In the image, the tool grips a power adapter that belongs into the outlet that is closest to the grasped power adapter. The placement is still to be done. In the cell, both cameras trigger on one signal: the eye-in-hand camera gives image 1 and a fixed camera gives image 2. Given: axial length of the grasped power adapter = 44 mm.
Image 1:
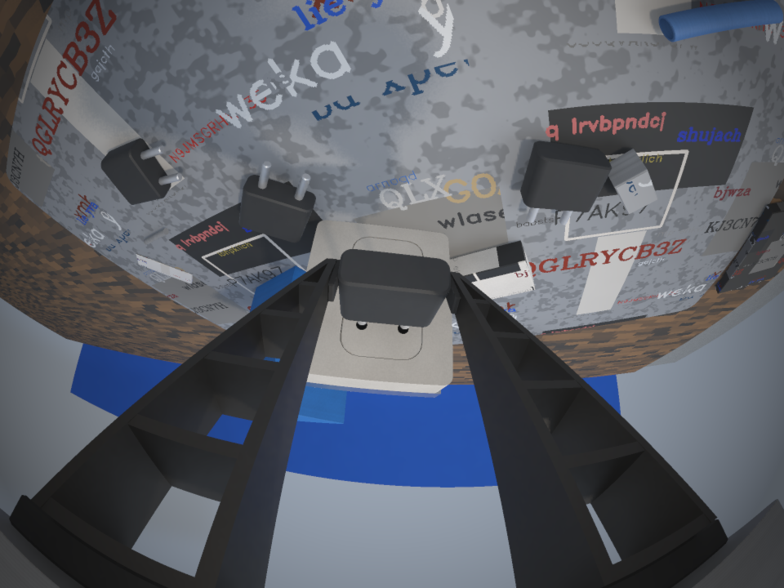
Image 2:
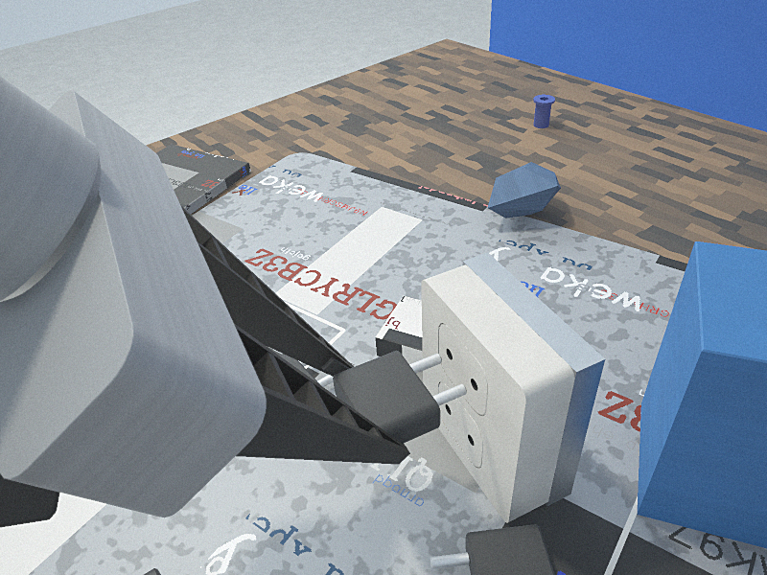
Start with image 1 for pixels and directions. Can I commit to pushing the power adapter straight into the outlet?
Yes. It's lined up and straight, so push it straight in.
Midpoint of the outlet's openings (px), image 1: x=382, y=326
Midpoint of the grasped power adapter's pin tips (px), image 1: x=383, y=323
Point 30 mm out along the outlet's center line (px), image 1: x=389, y=297
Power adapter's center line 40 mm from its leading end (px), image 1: x=394, y=277
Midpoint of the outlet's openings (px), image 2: x=461, y=369
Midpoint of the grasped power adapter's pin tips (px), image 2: x=451, y=373
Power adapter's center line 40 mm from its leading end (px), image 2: x=361, y=410
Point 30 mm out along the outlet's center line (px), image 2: x=395, y=396
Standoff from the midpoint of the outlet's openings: 4.5 mm
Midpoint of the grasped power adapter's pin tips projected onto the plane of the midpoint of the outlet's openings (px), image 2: x=461, y=369
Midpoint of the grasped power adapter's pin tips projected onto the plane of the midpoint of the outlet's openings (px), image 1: x=382, y=326
